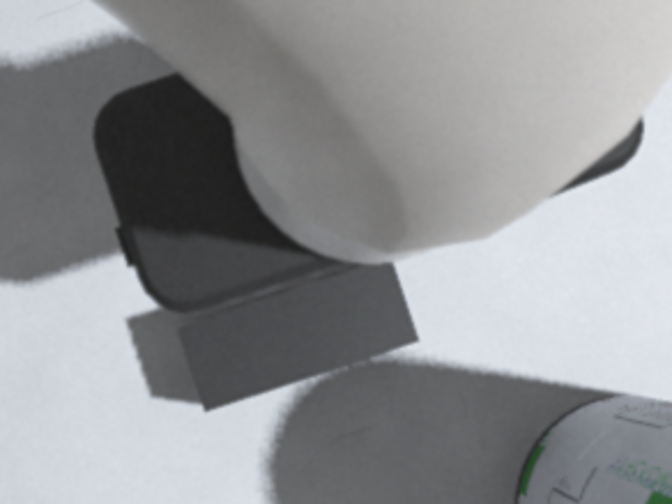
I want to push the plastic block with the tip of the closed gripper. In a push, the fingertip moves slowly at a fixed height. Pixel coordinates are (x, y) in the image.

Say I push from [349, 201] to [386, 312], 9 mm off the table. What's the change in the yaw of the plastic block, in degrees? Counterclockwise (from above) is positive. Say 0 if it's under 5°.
-37
